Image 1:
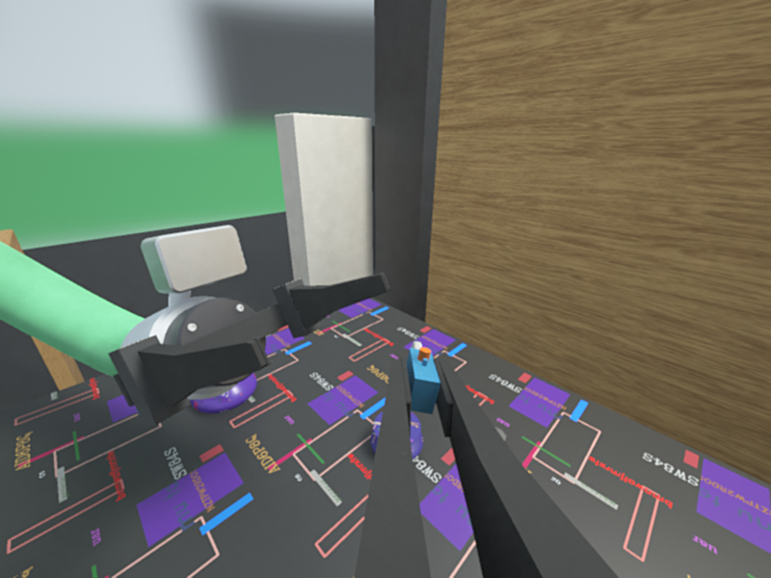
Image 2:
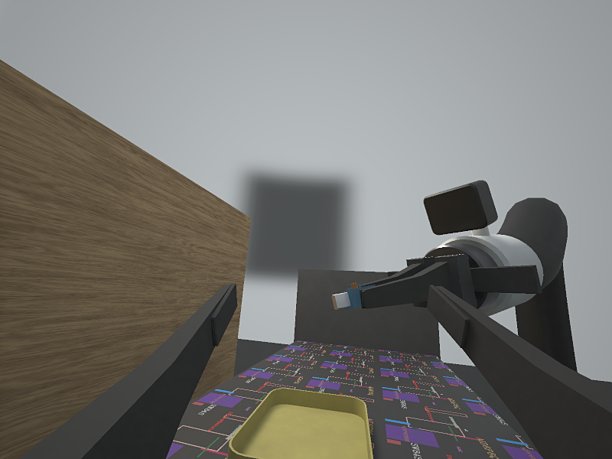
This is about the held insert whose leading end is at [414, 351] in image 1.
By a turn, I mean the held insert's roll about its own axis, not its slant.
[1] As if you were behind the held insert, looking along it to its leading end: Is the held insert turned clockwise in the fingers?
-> Yes

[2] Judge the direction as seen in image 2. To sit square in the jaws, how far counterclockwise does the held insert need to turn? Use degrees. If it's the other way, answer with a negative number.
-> -10.9
